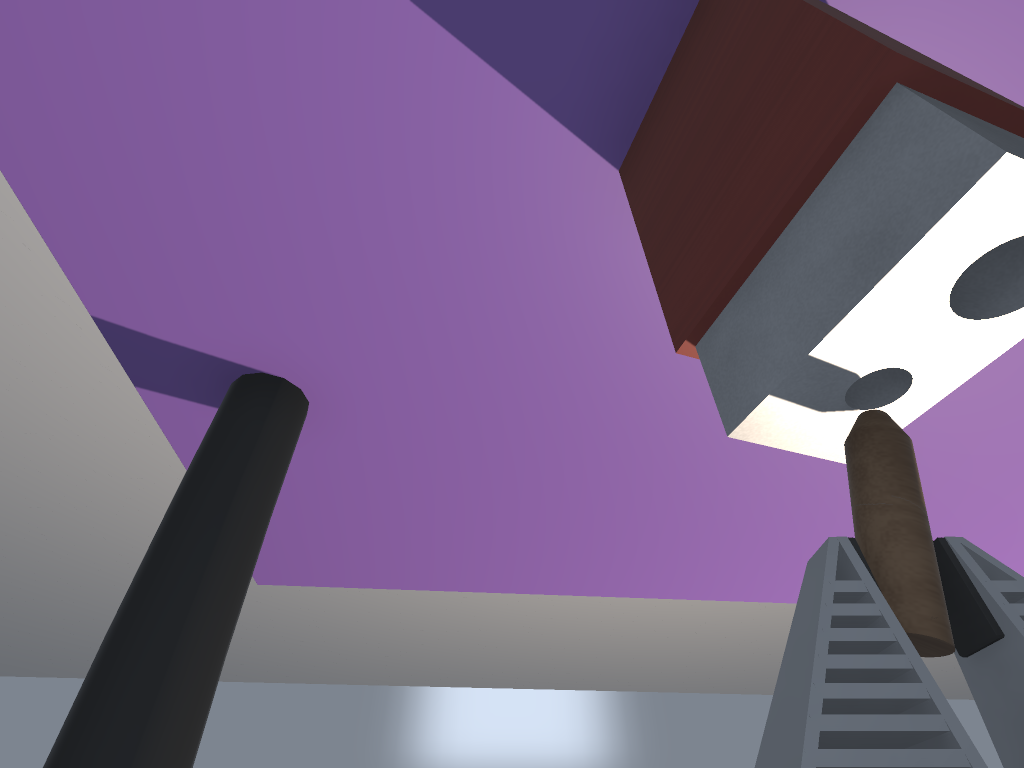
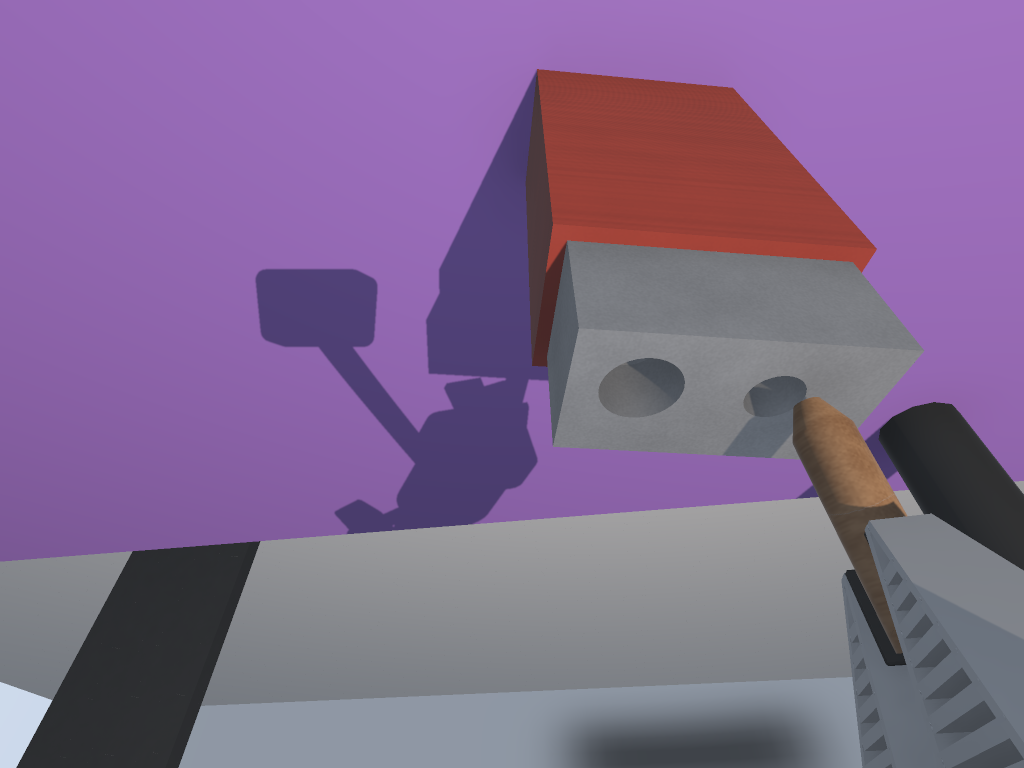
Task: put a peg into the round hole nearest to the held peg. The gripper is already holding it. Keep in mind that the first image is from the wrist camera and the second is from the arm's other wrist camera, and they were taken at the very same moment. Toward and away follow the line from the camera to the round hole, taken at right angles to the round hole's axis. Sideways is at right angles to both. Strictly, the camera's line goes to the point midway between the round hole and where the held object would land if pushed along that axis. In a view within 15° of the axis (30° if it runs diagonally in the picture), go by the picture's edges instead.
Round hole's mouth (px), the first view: (878, 389)
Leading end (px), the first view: (872, 417)
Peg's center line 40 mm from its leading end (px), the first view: (899, 583)
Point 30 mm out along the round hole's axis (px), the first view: (951, 500)
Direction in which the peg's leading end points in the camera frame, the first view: [0.26, -0.77, 0.58]
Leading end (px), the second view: (806, 403)
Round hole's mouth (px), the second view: (774, 397)
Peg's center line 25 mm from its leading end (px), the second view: (861, 507)
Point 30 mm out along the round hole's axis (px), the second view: (826, 507)
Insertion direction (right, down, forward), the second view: [0.00, -0.72, 0.70]
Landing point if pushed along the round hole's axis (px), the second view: (801, 393)
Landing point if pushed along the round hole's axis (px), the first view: (866, 406)

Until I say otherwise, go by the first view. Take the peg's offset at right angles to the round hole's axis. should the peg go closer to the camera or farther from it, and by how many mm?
closer to the camera, 4.4 mm

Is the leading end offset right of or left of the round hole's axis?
Left

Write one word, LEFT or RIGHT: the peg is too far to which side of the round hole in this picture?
LEFT

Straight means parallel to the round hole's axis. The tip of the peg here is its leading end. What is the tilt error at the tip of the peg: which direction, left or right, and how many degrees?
Right, 15.9°
